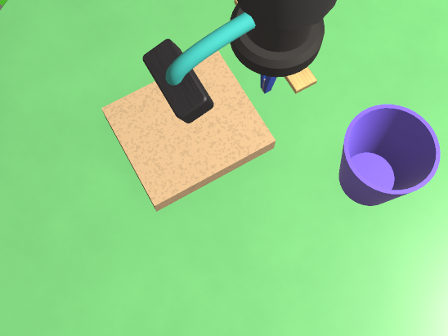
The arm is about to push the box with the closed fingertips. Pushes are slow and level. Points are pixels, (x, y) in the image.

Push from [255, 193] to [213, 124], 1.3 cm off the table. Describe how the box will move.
It slides, and turns counterclockwise by about 15° (seen from above).

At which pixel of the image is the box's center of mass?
[188, 128]

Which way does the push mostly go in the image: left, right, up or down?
up
